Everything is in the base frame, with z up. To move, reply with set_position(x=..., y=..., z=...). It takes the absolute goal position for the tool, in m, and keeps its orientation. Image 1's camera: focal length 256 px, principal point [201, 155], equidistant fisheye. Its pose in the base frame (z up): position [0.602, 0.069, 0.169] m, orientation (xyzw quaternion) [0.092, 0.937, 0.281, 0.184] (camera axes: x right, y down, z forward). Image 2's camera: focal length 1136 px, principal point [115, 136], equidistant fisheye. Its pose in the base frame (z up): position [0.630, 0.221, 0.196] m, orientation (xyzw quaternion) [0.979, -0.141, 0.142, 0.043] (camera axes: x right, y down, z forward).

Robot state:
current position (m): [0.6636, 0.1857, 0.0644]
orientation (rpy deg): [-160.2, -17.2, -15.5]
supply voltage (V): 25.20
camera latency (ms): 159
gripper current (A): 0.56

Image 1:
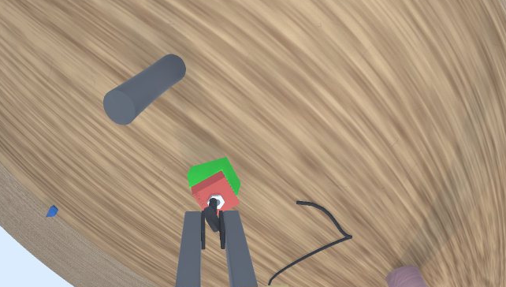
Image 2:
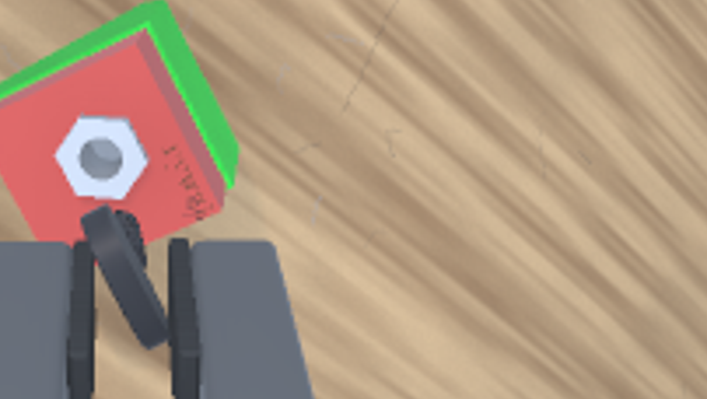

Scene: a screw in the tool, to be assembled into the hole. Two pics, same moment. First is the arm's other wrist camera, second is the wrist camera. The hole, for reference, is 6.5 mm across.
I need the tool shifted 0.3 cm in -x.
set_position(x=0.6606, y=0.1857, z=0.0644)
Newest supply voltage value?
25.20 V
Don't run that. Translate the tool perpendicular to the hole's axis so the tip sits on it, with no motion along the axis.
set_position(x=0.6617, y=0.1940, z=0.0644)
